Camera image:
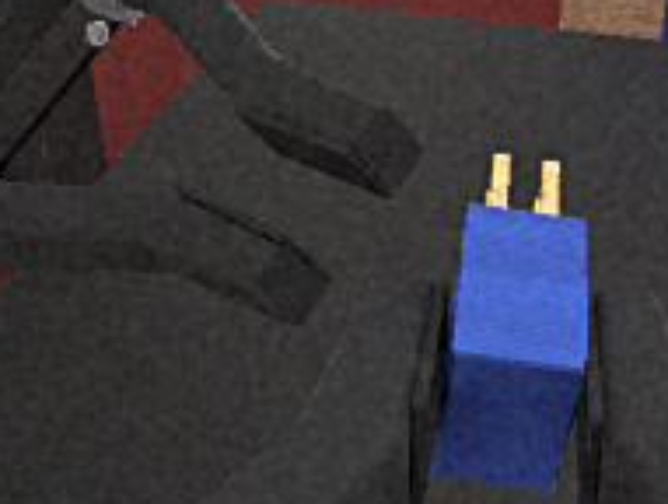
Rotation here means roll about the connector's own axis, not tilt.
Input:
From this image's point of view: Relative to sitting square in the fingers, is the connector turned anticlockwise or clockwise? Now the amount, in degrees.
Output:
Clockwise, 6°
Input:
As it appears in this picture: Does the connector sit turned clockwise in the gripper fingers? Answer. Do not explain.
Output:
Yes
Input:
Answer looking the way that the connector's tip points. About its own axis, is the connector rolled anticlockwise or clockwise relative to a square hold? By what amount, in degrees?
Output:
Clockwise, 6°
